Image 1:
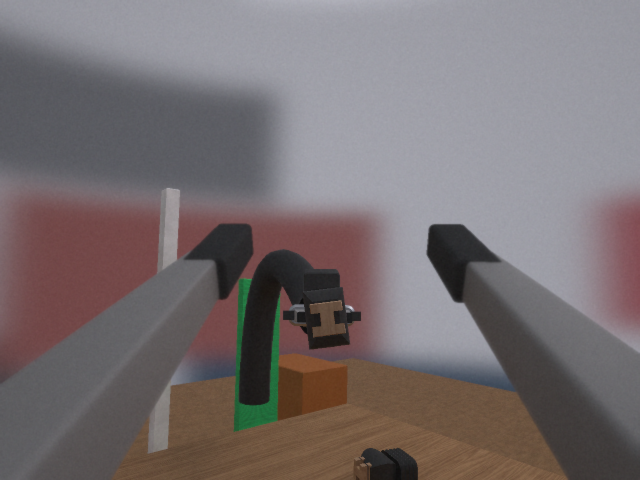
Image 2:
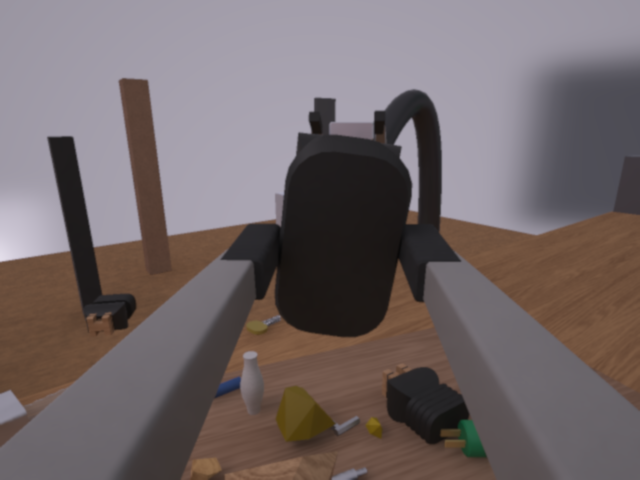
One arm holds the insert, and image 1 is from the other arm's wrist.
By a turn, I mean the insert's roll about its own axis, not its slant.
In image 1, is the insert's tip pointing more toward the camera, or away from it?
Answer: Toward

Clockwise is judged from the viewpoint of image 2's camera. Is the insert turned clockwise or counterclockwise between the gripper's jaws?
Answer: Clockwise

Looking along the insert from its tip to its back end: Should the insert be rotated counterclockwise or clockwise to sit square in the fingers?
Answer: Clockwise

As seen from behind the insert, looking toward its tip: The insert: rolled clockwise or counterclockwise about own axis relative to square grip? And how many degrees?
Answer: Clockwise, 8°
